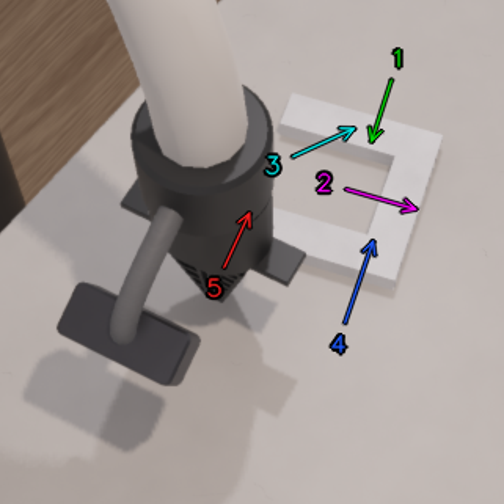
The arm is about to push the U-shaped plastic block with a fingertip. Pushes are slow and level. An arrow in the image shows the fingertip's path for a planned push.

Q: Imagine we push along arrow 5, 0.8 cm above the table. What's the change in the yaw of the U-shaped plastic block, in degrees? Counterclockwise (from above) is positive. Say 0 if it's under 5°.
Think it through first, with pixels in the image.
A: The push goes from (224, 267) to (249, 213).
In the image, it goes mostly up.
The center of mass is at (354, 192).
The push's line passes left of the center of mass.
Pushing up, left of the center of mass, turns it clockwise.
Answer: -13
